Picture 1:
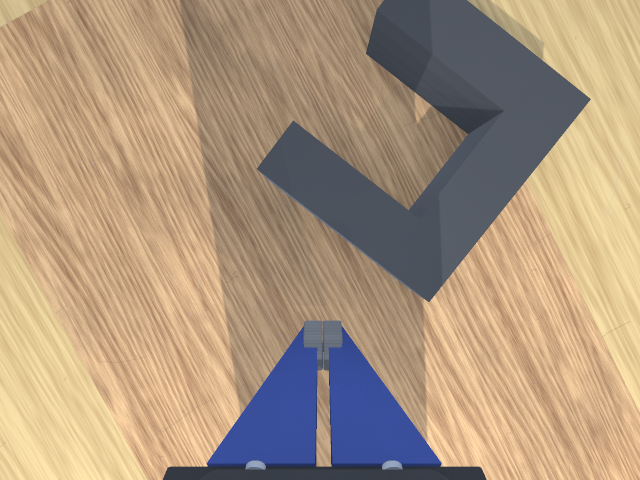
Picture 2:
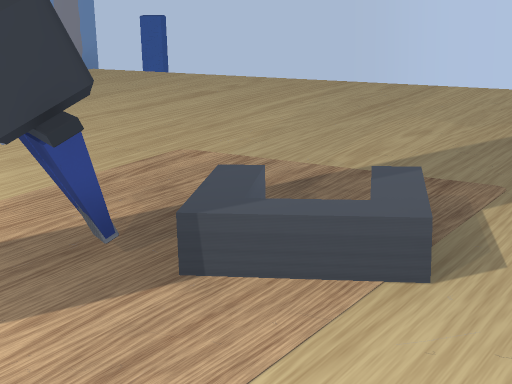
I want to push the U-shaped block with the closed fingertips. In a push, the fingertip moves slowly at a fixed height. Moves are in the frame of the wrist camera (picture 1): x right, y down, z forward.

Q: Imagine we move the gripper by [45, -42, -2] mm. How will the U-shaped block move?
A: It slides, and turns counterclockwise by about 15° (seen from above).
